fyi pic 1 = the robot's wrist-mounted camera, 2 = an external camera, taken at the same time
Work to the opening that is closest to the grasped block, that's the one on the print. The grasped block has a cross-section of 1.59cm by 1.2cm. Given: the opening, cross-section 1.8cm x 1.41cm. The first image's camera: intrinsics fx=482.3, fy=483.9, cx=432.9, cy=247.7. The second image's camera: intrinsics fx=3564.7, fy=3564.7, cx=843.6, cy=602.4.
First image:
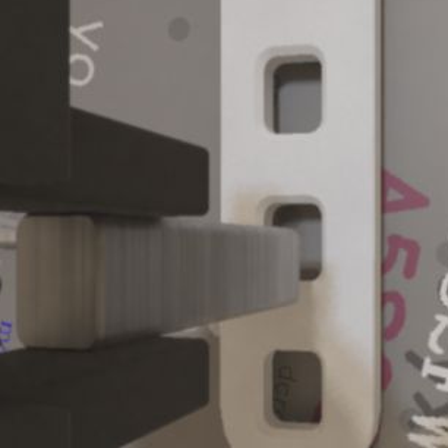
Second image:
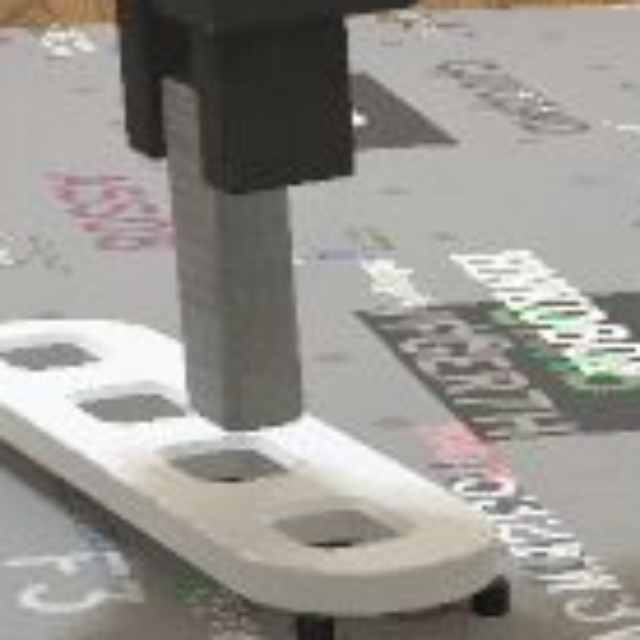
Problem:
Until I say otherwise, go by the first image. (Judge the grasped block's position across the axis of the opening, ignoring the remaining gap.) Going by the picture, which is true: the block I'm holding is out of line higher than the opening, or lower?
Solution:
lower
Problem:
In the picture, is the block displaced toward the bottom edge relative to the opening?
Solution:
Yes
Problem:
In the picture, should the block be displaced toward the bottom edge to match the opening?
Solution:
No
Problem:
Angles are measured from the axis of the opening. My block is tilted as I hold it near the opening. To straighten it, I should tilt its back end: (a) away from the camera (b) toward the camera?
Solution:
b
